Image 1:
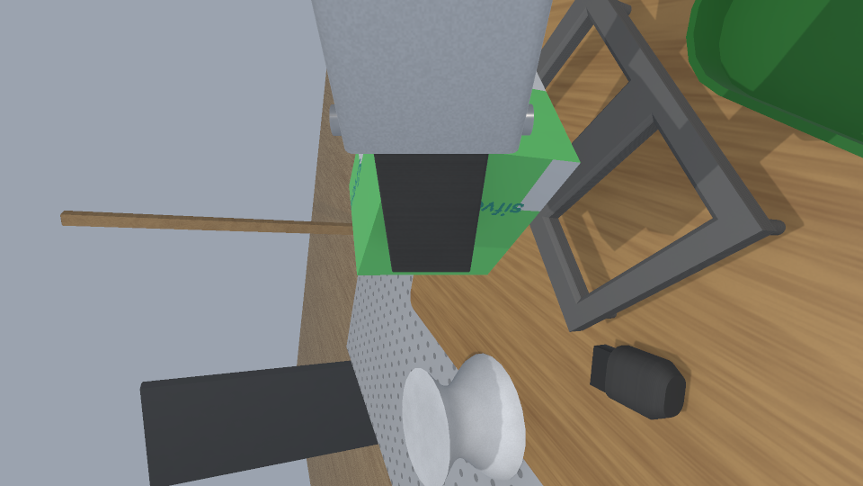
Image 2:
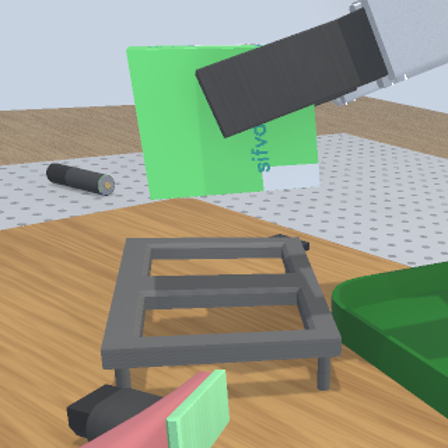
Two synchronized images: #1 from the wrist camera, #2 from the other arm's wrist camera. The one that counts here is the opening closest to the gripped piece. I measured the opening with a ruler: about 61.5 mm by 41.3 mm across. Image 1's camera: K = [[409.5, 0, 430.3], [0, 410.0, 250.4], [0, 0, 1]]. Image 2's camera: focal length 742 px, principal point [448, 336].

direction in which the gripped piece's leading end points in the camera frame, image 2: [0.01, 0.92, 0.39]
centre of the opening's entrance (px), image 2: [225, 309]
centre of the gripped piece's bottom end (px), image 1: [509, 182]
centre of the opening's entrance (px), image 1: [610, 217]

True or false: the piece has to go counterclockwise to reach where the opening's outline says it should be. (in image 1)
False.

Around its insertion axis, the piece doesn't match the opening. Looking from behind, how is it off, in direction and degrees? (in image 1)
Counter-clockwise by 3°
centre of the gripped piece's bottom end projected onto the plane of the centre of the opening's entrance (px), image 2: [236, 301]
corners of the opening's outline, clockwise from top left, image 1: [545, 217], [649, 121], [708, 217], [577, 298]
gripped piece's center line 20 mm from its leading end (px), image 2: [226, 129]
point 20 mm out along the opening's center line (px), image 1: [572, 214]

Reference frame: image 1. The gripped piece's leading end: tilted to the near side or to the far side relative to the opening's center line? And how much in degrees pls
6° to the near side

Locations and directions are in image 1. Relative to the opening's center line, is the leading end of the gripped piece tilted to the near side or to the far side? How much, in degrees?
6° to the near side
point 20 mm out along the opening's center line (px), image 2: [223, 261]
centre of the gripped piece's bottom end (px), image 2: [233, 182]
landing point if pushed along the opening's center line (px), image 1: [611, 192]
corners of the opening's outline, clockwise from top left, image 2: [144, 292], [296, 288], [310, 327], [138, 334]
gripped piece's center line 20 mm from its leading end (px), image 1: [455, 177]

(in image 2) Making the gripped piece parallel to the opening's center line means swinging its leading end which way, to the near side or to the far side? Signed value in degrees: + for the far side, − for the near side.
3

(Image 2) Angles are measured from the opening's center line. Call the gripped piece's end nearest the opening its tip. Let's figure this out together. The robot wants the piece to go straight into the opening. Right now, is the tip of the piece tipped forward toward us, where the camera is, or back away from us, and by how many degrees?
Forward toward us, 3 degrees.
